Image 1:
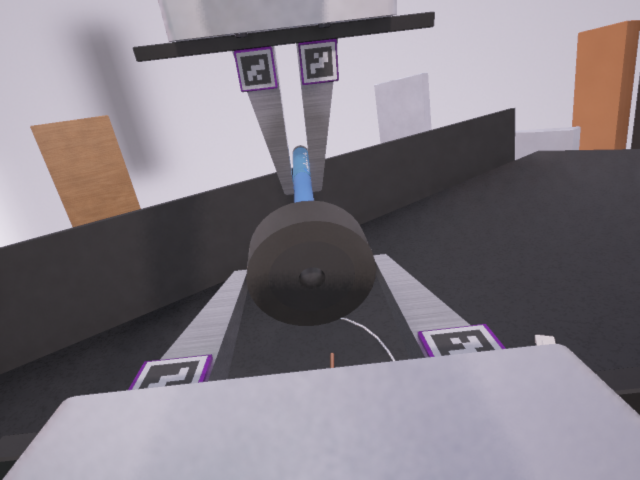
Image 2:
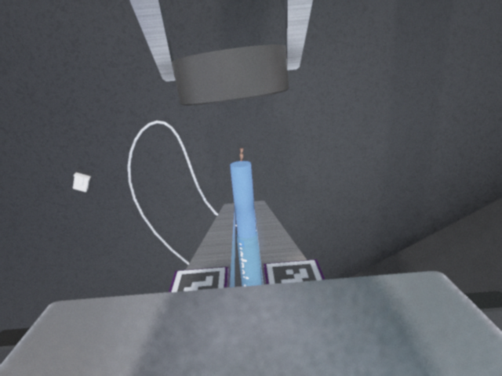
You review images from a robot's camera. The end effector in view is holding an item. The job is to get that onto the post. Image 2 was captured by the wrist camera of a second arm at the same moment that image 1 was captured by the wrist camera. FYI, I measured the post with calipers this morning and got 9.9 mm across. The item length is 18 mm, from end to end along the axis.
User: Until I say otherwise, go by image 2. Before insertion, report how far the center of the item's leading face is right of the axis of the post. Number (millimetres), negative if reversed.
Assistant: 0

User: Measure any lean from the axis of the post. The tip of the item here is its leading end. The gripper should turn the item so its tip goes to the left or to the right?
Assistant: So the tip goes to the left.

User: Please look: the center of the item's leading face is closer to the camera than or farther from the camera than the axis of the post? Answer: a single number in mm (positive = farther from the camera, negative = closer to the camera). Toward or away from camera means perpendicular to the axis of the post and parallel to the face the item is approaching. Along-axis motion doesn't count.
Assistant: +5
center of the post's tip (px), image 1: (304, 209)
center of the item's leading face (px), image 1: (308, 253)
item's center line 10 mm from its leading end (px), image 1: (310, 266)
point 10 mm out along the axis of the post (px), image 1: (305, 218)
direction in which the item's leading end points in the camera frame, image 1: [-0.10, -0.50, 0.86]
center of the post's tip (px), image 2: (240, 164)
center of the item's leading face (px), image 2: (234, 97)
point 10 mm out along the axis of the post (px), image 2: (238, 143)
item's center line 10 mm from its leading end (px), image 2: (231, 74)
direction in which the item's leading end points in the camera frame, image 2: [0.13, 0.92, 0.36]
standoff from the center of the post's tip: 31 mm
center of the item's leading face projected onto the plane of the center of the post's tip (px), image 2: (240, 161)
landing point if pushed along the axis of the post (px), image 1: (305, 219)
